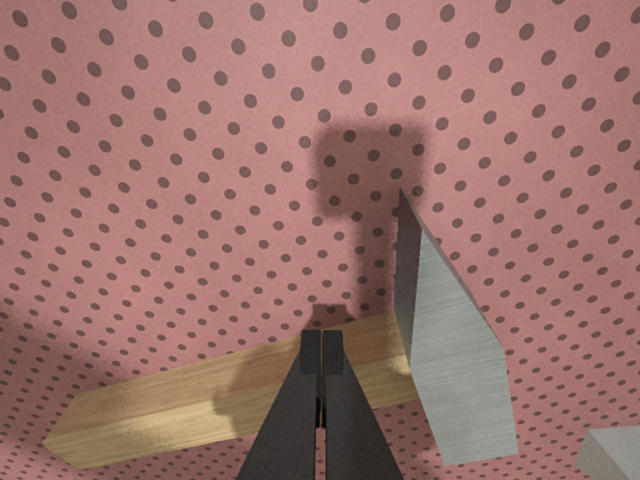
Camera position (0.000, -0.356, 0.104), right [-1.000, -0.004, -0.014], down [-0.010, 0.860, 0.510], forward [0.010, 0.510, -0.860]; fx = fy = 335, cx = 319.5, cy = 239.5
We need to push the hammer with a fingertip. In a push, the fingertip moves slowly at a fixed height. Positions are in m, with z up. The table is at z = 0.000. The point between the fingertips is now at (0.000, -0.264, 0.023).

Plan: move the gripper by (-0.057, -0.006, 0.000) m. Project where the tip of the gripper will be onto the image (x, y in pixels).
(492, 337)

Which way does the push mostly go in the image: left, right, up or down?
right

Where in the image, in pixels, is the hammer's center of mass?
(427, 362)

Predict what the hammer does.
It slides, and turns clockwise by about 25° (seen from above).
